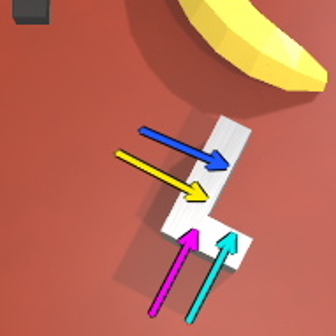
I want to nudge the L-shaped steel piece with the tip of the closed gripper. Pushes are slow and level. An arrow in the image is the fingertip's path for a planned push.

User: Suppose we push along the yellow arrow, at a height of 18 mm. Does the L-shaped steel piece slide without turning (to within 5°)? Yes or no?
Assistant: Yes
